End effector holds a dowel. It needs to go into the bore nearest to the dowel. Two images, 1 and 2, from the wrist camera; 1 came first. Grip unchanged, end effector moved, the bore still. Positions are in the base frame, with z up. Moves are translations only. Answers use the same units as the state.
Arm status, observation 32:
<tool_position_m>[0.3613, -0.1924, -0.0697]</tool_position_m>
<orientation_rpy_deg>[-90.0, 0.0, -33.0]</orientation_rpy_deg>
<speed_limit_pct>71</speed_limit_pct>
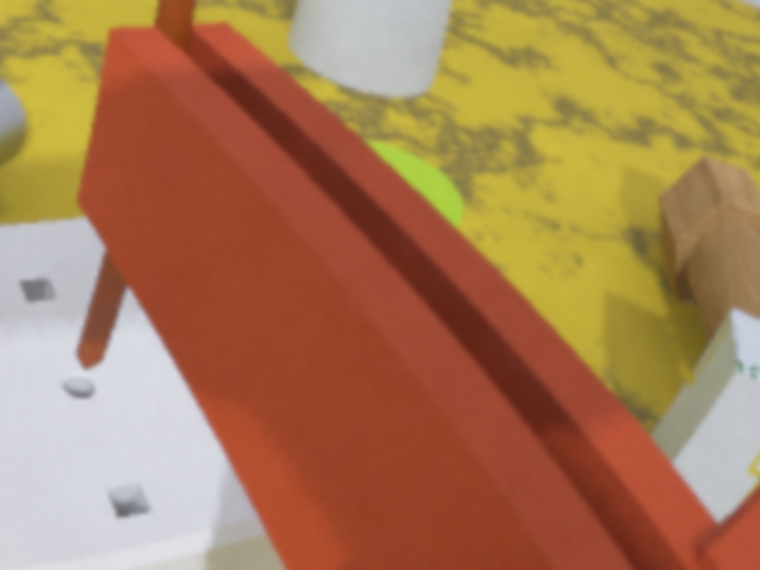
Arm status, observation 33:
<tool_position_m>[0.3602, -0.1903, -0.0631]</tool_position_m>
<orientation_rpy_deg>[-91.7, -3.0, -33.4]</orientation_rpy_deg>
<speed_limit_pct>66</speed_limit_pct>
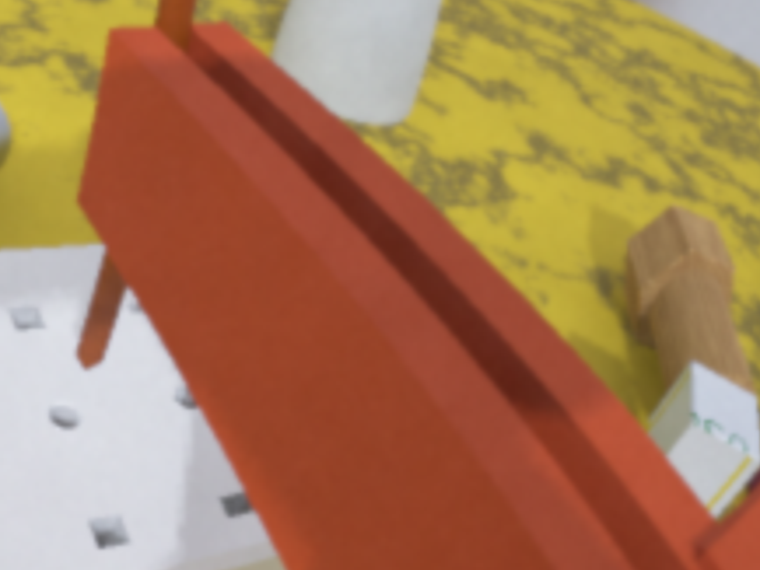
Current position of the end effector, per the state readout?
[0.3602, -0.1903, -0.0631]
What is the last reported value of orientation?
[-91.7, -3.0, -33.4]
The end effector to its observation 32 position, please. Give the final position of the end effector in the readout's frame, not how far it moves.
[0.3613, -0.1924, -0.0697]
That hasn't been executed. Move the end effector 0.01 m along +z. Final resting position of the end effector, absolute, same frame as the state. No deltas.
[0.3602, -0.1903, -0.0531]
